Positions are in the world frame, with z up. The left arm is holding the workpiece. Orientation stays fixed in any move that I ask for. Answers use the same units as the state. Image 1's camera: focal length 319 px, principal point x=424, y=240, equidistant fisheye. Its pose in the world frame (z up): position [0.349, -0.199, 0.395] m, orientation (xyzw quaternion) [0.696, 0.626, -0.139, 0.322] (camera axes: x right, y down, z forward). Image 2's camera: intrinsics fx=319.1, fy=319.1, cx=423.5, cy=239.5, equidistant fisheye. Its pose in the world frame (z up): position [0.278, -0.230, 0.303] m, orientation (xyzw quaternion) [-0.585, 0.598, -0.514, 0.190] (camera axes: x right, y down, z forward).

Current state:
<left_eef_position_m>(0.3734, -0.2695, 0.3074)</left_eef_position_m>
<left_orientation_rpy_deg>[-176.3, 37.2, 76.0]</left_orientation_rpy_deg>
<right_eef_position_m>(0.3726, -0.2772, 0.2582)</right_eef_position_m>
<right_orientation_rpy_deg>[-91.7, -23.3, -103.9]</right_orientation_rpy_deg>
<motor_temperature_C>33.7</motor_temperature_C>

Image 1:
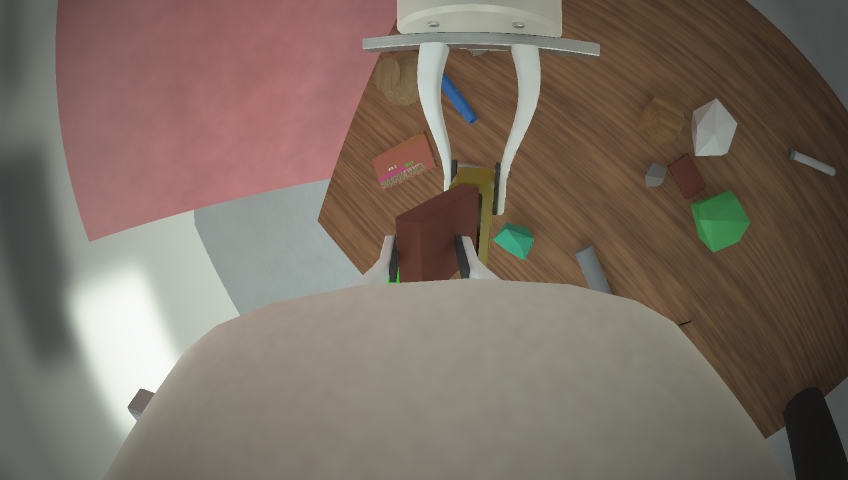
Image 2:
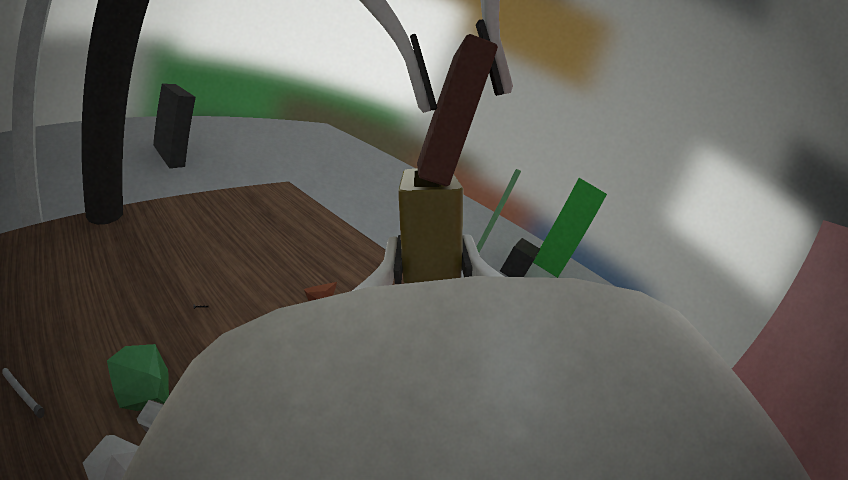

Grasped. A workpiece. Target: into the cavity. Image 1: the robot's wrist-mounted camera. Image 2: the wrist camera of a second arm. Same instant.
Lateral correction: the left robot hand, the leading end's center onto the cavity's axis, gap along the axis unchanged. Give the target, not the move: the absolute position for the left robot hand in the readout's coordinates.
(0.3775, -0.2703, 0.3070)
